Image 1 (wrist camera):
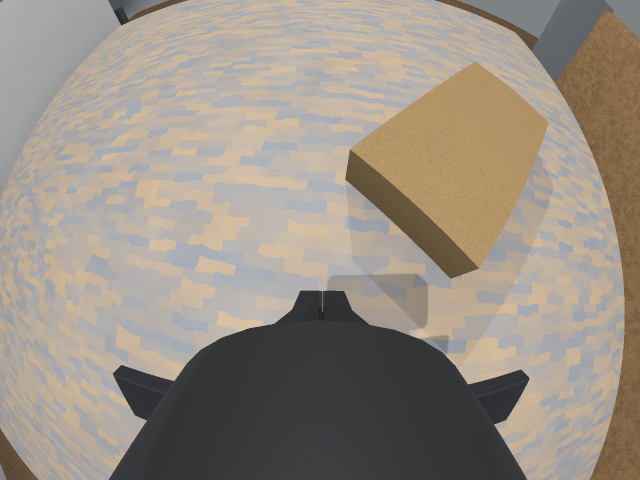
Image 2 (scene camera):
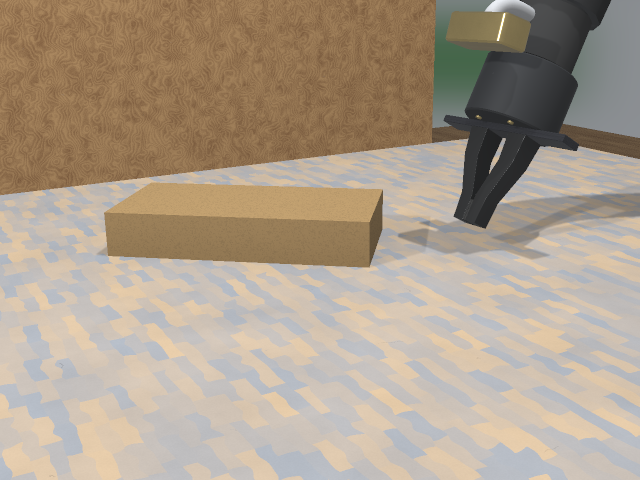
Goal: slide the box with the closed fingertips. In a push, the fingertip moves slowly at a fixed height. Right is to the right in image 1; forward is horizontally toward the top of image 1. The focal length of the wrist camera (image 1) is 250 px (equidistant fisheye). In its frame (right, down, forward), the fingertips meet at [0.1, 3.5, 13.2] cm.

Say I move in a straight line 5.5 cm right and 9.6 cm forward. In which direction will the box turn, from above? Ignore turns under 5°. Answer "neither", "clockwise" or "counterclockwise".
clockwise
